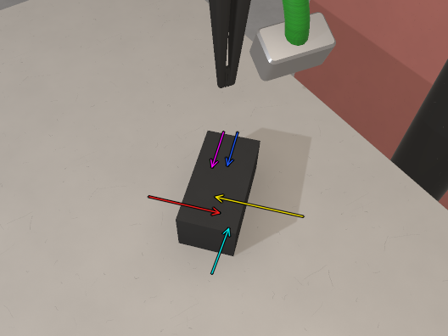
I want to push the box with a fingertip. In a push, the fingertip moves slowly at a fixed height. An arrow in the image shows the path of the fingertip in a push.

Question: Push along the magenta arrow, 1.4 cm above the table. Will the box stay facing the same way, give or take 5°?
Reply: No.

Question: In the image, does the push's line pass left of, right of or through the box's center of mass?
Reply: Left of it

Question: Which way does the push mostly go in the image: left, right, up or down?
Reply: down
